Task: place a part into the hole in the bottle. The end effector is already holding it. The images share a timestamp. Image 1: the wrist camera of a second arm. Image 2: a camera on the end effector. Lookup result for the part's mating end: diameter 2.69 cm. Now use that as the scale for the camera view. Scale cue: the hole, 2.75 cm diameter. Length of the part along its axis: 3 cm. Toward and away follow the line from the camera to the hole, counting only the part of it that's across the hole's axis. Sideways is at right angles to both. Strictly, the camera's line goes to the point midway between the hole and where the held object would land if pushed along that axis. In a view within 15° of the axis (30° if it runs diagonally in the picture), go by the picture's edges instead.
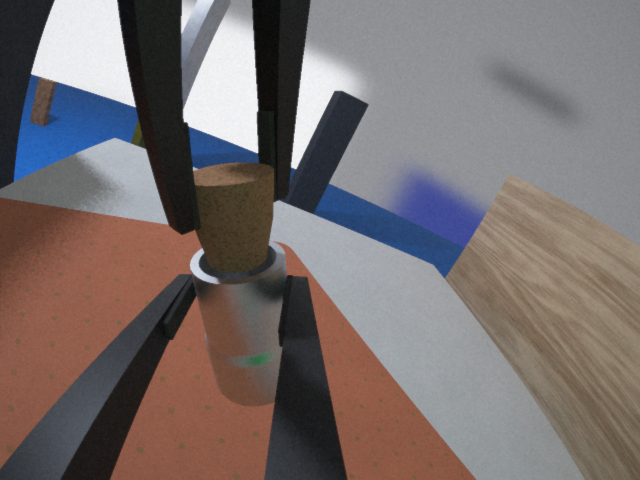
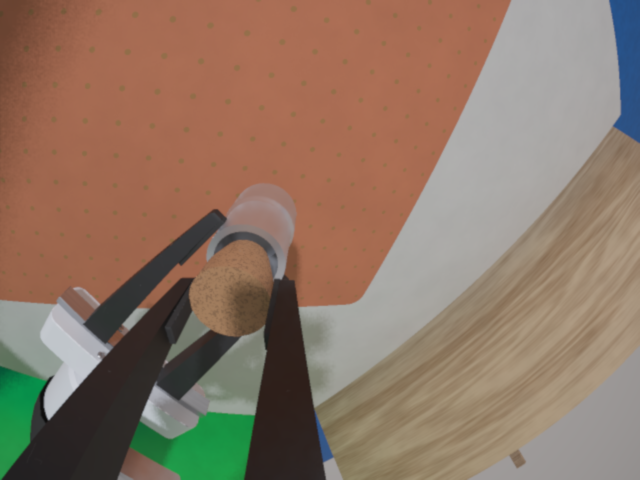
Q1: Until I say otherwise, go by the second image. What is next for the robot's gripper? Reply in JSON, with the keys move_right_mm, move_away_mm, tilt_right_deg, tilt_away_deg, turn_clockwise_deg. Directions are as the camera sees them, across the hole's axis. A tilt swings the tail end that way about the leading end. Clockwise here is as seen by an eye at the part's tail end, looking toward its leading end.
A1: {"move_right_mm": 0.0, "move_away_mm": -0.1, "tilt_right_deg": 0, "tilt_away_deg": 0, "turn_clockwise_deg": 0}
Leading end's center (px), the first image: [237, 257]
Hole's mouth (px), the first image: [237, 257]
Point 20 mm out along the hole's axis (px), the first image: [231, 203]
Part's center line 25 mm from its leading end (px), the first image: [229, 187]
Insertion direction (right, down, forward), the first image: [0.00, 0.89, 0.45]
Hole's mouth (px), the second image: [245, 262]
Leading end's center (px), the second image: [245, 262]
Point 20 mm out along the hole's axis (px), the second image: [235, 287]
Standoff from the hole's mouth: 0.2 mm
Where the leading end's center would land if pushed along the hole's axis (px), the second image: [245, 262]
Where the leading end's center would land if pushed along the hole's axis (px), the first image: [237, 257]
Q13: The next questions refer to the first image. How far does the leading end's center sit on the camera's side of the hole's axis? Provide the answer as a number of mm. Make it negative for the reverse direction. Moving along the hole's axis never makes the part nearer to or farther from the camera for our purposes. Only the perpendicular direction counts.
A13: 0.1
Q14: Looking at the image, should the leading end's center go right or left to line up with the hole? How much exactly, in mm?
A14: Left, 0.1 mm
